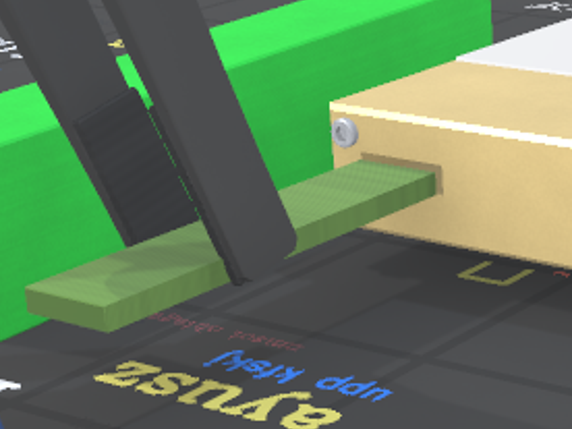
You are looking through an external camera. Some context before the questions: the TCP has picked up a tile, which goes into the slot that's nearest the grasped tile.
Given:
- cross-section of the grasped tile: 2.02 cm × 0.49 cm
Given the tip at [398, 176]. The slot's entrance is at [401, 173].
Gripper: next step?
It's lined up and straight, so slide it straight in.
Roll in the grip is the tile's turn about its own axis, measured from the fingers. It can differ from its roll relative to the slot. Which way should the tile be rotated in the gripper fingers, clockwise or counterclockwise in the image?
Counterclockwise
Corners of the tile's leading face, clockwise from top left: [360, 159], [435, 172], [437, 194], [362, 181]
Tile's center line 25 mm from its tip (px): [320, 208]
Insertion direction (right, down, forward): [0.55, -0.29, 0.78]
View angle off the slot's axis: 43°
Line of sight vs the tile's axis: 43°
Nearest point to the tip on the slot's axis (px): [399, 174]
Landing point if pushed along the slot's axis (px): [401, 175]
